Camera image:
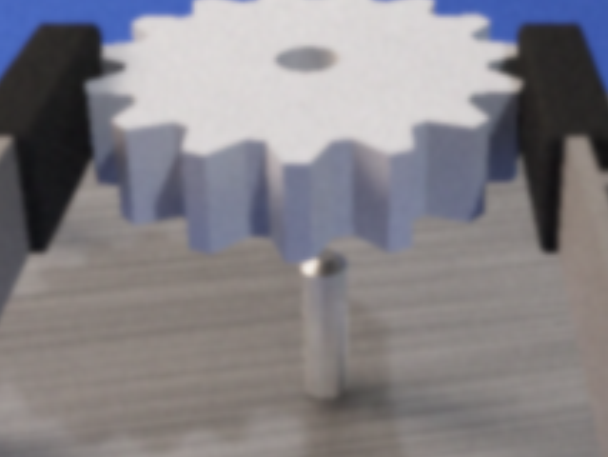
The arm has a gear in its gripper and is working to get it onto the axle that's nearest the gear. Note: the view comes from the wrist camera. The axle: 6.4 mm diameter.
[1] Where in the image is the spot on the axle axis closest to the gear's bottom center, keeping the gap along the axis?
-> (319, 93)
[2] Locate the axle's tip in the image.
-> (323, 254)
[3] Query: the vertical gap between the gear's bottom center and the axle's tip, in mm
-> 25.0
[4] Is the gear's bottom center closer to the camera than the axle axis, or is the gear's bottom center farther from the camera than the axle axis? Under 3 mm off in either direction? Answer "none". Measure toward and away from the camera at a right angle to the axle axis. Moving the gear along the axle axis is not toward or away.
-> Closer
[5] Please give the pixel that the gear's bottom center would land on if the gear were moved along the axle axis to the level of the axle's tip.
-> (315, 317)
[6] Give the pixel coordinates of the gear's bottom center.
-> (309, 146)
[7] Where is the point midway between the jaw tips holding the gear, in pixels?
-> (311, 74)
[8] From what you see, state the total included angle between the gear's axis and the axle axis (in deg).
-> 0
